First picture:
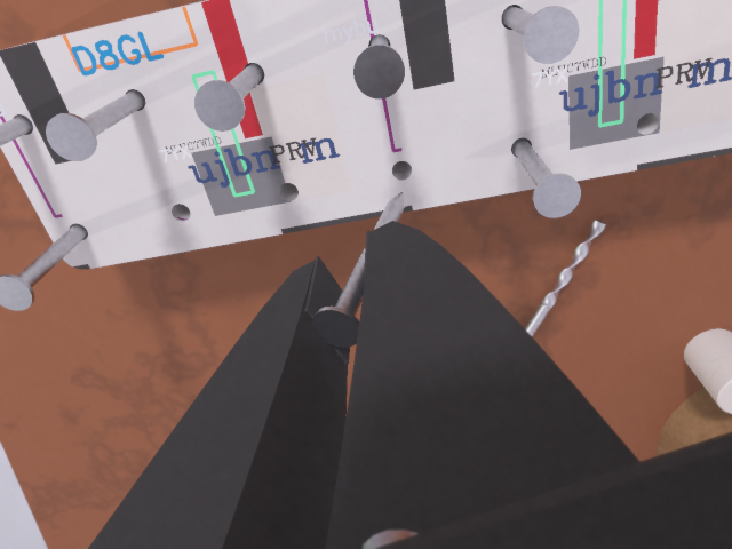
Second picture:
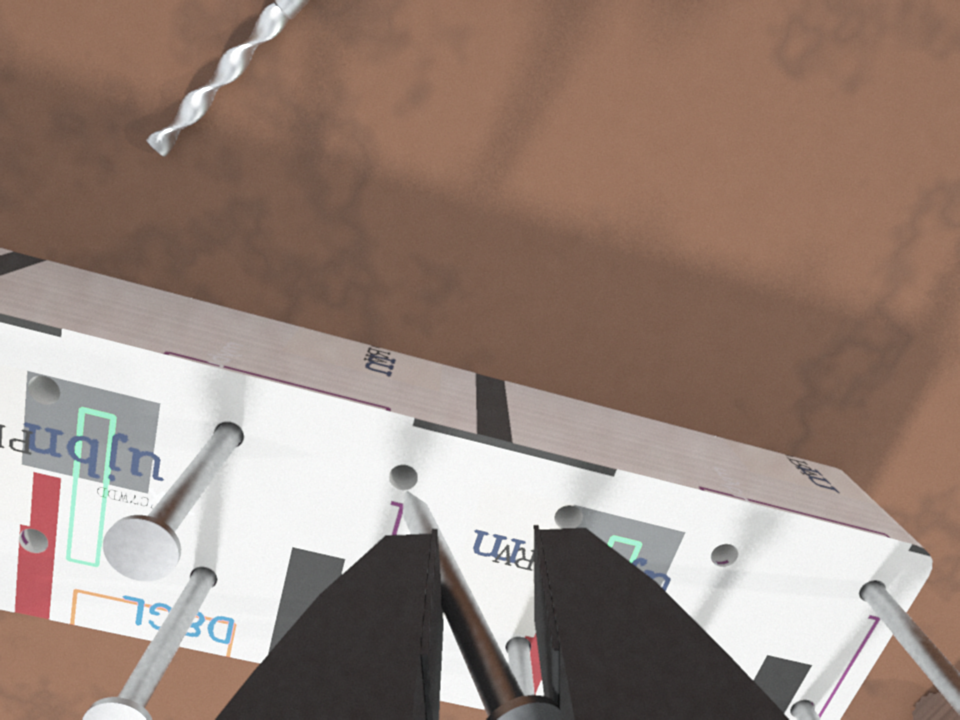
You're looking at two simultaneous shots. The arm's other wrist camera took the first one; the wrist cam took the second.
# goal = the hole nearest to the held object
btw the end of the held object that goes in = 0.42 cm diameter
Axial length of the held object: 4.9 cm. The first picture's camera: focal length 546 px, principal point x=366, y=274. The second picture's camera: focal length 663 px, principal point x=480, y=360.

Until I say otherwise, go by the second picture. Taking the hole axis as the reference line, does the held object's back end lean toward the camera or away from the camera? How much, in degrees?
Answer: Toward, 4 degrees
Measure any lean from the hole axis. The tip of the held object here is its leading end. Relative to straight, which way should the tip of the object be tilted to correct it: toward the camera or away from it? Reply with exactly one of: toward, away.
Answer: toward
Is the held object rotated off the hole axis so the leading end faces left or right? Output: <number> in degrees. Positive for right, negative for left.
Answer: -18
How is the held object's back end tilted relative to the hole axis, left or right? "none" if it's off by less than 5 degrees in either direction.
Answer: Right
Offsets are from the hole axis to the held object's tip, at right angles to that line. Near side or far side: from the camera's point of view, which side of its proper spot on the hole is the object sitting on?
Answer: Near side
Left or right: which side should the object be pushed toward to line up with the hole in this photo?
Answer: left
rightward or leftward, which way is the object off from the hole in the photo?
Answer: rightward
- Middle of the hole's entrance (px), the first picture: x=402, y=170
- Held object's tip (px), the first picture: x=401, y=193
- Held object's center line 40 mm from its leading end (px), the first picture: x=352, y=296
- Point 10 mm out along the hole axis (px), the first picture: x=403, y=184
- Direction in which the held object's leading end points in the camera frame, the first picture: [0.29, -0.61, 0.73]
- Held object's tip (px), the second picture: x=406, y=492
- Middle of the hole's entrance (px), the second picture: x=403, y=477
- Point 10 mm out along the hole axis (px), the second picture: x=397, y=508
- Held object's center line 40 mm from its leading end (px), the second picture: x=490, y=672
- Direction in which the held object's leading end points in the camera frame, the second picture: [-0.33, -0.31, 0.89]
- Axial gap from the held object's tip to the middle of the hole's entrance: 8.8 mm
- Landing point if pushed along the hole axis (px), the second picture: x=411, y=465
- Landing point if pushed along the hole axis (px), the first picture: x=400, y=180
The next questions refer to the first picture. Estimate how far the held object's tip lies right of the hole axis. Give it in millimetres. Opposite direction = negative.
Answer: -0.6
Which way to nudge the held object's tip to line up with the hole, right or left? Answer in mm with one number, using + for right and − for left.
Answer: +0.6
